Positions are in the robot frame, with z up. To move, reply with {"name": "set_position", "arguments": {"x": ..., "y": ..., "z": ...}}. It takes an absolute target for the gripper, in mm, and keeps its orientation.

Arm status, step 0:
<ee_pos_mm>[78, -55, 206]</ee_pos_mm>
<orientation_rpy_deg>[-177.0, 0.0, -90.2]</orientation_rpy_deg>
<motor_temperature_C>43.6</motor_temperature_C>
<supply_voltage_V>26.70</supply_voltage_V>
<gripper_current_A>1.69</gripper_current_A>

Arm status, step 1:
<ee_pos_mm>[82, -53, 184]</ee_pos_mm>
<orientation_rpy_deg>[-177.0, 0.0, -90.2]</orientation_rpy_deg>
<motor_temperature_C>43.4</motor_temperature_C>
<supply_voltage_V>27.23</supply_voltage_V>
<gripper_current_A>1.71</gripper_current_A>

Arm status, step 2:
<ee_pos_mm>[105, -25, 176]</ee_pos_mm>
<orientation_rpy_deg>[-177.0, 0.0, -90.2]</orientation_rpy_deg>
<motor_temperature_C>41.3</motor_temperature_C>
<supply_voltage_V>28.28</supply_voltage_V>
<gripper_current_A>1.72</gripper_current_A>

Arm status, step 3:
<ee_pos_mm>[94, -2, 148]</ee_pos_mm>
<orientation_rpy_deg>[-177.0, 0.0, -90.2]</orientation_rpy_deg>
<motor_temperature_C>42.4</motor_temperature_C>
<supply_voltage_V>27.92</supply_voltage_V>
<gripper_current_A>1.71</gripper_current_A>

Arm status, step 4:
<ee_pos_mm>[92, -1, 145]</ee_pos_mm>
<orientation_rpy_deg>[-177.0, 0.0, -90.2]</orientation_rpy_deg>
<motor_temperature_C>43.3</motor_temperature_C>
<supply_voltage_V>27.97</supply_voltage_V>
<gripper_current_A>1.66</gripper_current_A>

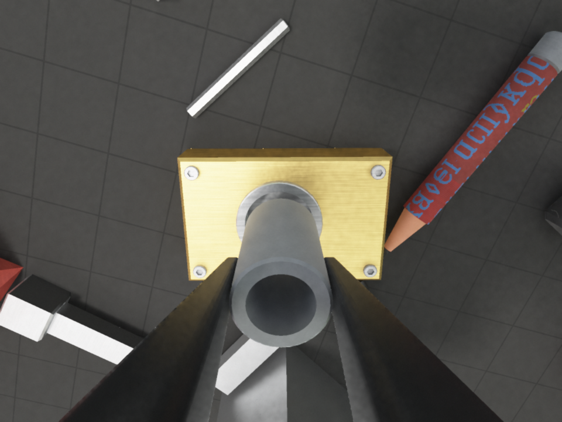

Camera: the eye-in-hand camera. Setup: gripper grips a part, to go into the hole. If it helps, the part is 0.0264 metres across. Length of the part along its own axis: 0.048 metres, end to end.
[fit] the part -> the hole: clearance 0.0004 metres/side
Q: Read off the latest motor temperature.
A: 43.3 C
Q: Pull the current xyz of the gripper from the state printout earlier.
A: [92, -1, 145]
